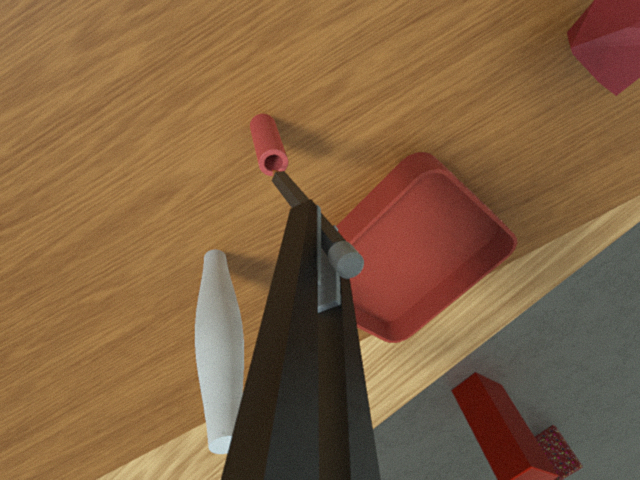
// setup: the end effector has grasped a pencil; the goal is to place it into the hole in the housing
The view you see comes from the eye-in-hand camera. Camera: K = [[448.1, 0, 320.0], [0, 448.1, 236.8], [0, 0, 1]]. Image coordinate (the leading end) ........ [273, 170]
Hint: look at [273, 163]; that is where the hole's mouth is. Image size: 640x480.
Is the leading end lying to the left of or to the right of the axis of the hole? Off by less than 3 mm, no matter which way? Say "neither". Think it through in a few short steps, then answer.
Leading end at [273, 170], hole at [273, 163]
Gap along the axis ≈ 6.3 mm
Pushed straight in, it lands at [271, 163]
Its miss has a component of 2.4 px left
Scale that way ≈ 2.19 px/mm
Offset = 2.4 / 2.19 = 1.1 mm
=> neither
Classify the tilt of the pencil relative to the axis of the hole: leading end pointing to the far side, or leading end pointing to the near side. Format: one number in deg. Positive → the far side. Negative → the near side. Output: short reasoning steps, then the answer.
Leading end at [273, 170]
50 mm back along its center line: [305, 210]
If it were straight, that would be at [291, 236]
The difference has a component of 19.6 px to the near side
At about 2.26 px/mm, that's 19.6 / 2.26 = 8.7 mm
Its tail end leans asin(8.7 / 50) = 10° that way, so its leading end points to the far side
=> +10
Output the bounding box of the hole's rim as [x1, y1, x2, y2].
[264, 154, 283, 171]
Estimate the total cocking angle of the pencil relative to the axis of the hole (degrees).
13°
